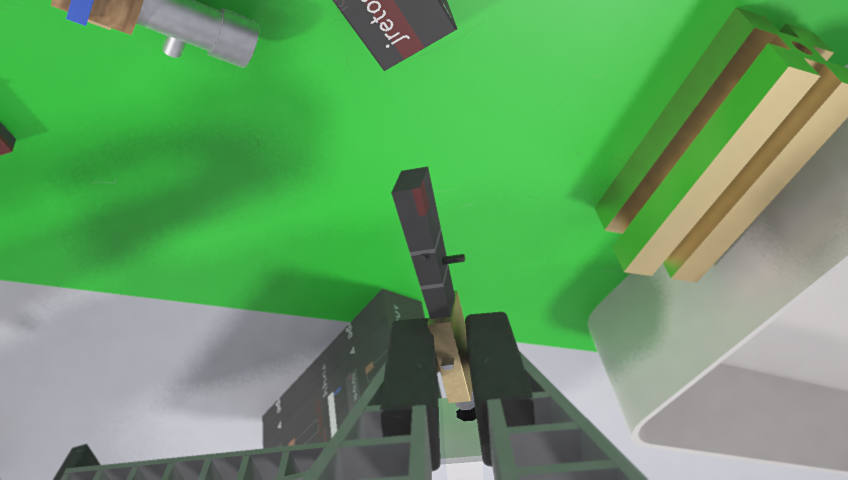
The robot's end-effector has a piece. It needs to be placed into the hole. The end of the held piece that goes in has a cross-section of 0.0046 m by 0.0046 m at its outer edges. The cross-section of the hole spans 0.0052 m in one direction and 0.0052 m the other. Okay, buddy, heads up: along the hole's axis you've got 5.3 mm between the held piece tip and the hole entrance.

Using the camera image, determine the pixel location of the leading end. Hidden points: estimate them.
[467, 403]
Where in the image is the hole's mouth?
[468, 413]
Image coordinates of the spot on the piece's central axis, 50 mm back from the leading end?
[413, 191]
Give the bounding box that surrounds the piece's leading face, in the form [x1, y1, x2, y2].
[456, 396, 478, 410]
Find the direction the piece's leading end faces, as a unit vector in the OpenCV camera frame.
[0.23, 0.88, 0.42]
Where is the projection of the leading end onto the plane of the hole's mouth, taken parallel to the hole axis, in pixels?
[468, 422]
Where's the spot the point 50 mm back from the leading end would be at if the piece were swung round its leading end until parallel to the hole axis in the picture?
[450, 185]
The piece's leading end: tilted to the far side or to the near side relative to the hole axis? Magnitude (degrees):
0°
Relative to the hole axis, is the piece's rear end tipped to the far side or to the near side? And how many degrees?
0°
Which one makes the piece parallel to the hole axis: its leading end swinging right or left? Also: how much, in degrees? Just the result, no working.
Left, 8°
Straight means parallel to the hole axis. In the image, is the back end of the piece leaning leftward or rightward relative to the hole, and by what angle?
Leftward, 8°
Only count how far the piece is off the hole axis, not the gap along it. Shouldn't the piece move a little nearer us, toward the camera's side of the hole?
No
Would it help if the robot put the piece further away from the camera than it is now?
Yes
